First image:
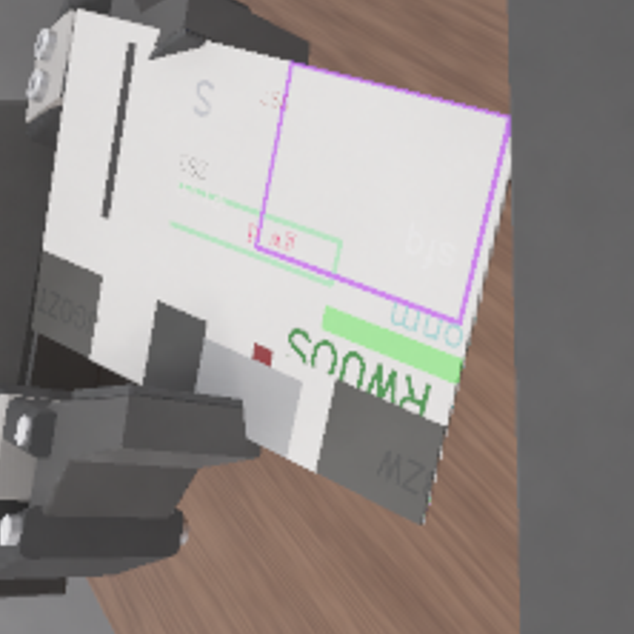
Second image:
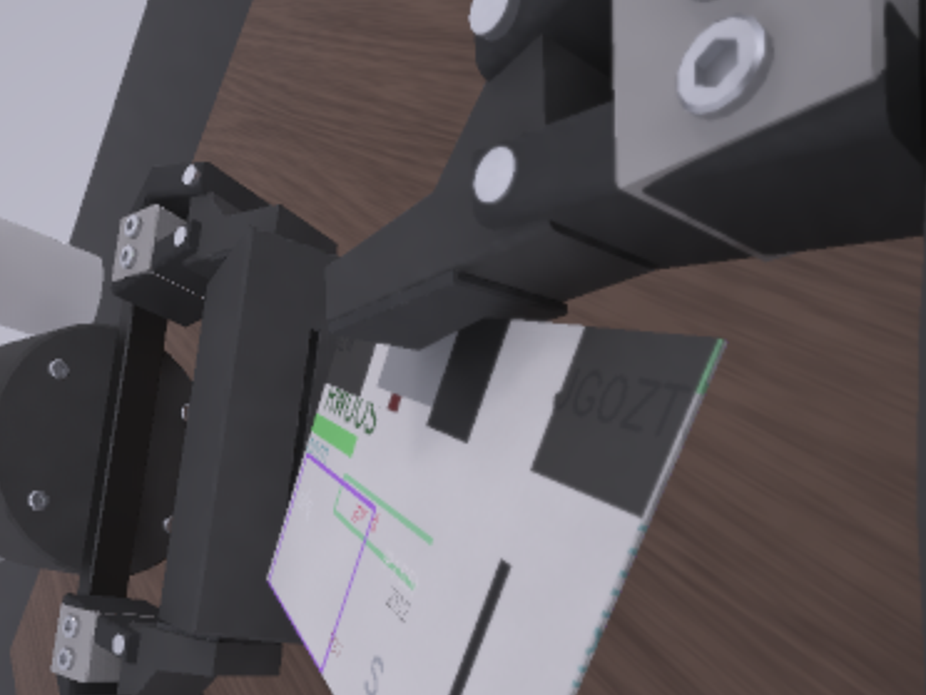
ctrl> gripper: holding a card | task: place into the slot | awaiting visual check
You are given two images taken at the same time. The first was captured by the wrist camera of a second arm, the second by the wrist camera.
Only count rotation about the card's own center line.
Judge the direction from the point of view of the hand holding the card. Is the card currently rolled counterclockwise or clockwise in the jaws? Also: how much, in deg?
14° clockwise
